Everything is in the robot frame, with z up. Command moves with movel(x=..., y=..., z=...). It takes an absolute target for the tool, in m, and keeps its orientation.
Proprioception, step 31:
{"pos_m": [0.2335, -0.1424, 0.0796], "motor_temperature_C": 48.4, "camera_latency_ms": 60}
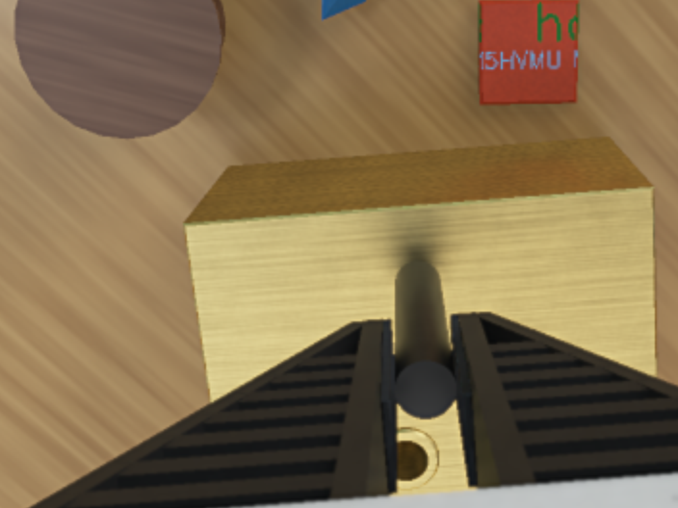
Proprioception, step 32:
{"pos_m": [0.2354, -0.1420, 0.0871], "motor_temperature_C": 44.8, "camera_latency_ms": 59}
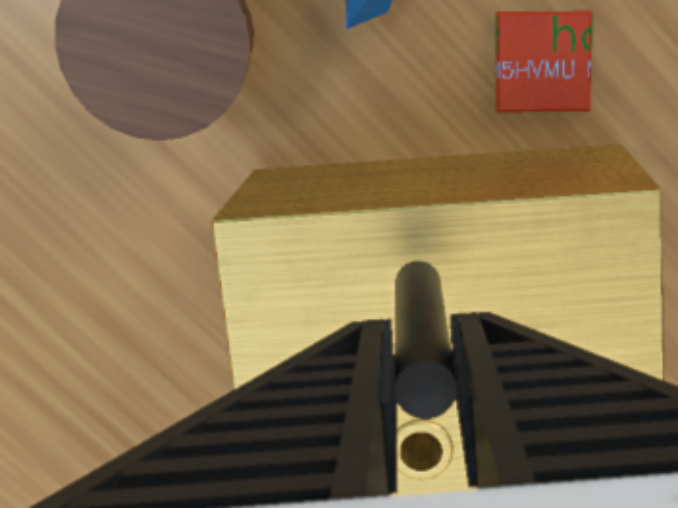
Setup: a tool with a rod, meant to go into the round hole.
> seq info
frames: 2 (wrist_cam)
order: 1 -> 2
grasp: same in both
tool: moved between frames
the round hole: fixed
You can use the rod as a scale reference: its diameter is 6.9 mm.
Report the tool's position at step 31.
[0.2335, -0.1424, 0.0796]
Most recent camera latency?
59 ms
